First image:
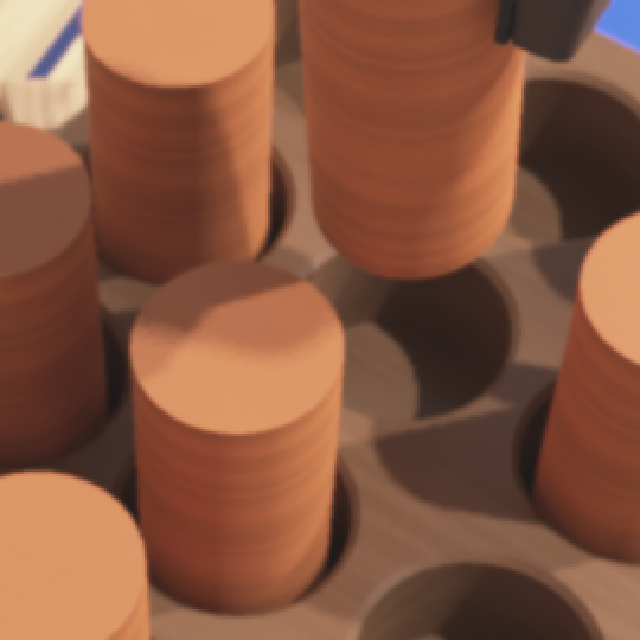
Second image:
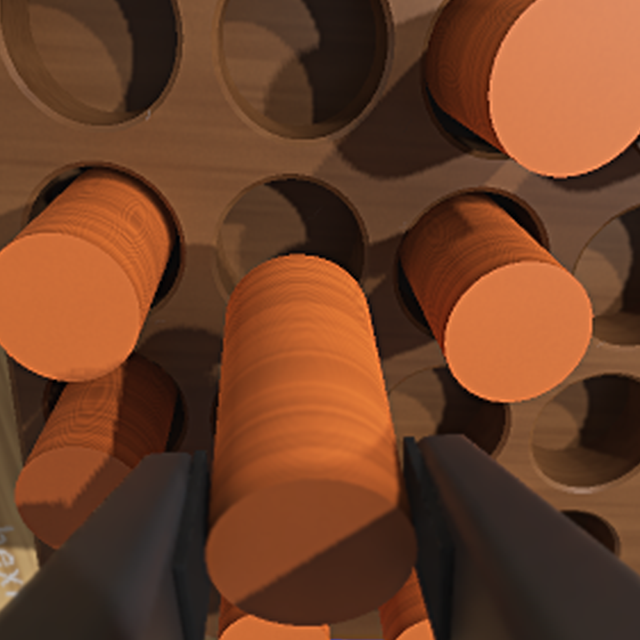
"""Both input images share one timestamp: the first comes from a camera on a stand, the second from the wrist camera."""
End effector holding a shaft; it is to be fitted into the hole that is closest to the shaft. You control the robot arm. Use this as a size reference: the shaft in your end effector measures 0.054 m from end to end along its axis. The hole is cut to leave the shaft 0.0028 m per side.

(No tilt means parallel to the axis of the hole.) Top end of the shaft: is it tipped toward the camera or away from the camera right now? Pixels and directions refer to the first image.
toward
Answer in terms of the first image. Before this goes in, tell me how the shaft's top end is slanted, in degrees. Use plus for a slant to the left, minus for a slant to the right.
+3°
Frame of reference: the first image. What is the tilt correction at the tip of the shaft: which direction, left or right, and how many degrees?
Left, 3°
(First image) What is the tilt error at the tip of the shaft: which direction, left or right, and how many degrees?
Right, 3°
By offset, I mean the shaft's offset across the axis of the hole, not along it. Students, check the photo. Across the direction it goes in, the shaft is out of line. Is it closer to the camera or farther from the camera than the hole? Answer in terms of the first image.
Closer
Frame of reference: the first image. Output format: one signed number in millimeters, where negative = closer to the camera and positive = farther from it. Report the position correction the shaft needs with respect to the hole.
2.3
